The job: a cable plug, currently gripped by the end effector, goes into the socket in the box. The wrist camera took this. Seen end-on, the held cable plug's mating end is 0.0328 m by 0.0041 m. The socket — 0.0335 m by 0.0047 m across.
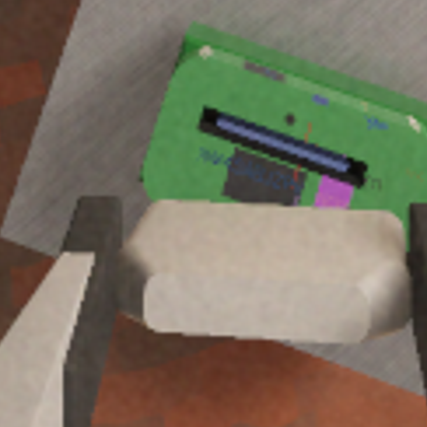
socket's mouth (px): [282, 146]
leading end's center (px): [276, 219]
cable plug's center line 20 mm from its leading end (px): [263, 273]
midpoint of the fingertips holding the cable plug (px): [264, 248]
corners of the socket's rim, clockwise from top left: [204, 104], [368, 163], [361, 189], [196, 130]
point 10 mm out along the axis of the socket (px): [282, 163]
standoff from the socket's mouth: 36.3 mm
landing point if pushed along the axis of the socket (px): [276, 147]
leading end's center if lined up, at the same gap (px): [283, 219]
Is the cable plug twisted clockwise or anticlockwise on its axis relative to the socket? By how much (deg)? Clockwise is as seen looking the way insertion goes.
17° anticlockwise
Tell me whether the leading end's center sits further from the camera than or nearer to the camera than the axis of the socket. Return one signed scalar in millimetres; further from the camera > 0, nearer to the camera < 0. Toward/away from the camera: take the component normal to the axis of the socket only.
0.1
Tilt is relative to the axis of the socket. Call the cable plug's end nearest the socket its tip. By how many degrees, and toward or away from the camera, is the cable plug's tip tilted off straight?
2 degrees, away from the camera.
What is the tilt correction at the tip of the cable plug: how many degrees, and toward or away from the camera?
2° toward the camera
